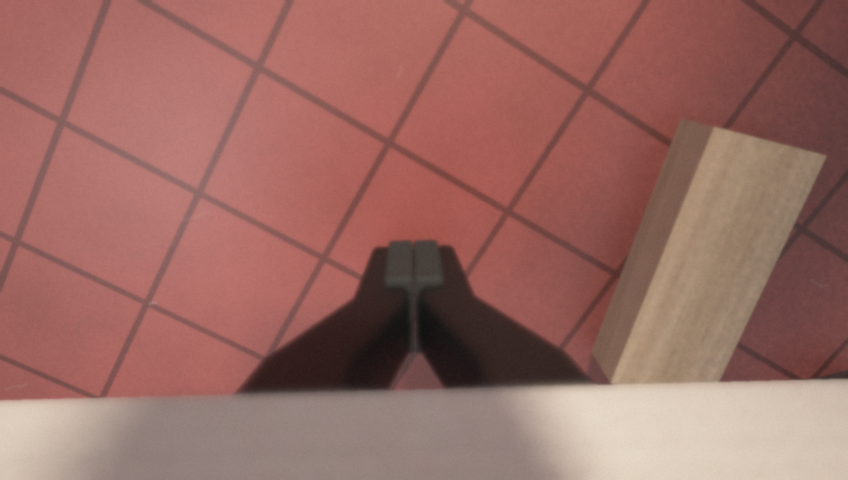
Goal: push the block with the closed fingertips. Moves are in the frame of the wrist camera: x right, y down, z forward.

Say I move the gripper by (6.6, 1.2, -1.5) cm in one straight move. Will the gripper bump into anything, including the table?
No

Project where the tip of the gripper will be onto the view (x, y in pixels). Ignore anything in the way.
(747, 336)
